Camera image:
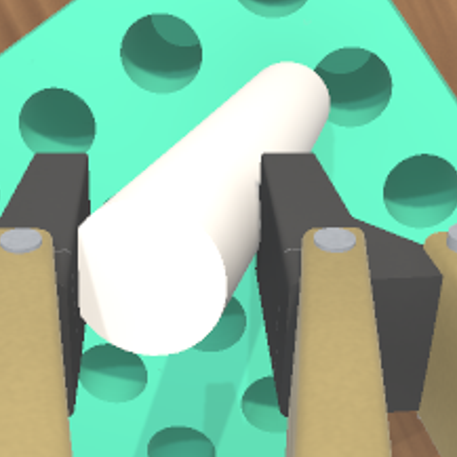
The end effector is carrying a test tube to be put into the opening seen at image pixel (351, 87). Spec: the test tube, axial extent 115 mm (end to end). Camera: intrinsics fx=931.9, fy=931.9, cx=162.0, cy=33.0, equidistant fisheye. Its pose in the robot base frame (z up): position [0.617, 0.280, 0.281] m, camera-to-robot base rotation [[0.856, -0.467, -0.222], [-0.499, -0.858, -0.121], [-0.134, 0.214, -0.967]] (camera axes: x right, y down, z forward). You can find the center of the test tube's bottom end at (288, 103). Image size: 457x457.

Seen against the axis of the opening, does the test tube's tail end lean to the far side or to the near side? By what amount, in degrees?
7° to the near side
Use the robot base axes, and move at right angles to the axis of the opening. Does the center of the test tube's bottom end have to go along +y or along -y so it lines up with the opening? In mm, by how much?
6.9 mm -y
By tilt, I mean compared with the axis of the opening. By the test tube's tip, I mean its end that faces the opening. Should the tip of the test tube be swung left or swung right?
It should be swung left.
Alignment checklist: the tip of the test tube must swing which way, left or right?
left
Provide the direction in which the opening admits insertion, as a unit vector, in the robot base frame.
[0.00, 0.00, -1.00]
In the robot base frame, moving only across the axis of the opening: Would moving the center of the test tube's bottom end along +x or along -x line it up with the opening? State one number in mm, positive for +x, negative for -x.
13.8
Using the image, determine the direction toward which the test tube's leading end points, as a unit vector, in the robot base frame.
[0.07, -0.16, -0.98]
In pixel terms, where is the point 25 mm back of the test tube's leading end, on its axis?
(271, 124)
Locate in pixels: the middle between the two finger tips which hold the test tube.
(174, 215)
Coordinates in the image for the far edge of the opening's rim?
(354, 126)
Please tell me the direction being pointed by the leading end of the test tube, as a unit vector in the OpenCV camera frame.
[0.27, -0.11, 0.96]
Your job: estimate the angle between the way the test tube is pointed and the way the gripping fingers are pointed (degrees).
20
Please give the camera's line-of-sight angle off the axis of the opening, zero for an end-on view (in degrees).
16
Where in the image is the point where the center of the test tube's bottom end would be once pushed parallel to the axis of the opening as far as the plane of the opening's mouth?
(288, 89)
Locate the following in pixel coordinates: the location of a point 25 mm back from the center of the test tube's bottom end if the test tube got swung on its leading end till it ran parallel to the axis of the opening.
(288, 137)
